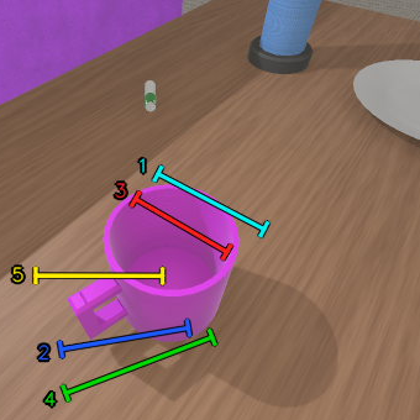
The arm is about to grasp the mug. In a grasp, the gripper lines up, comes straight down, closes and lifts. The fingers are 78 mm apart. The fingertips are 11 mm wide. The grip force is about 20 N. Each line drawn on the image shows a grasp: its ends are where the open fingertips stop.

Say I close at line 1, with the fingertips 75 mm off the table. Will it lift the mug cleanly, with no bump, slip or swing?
No.
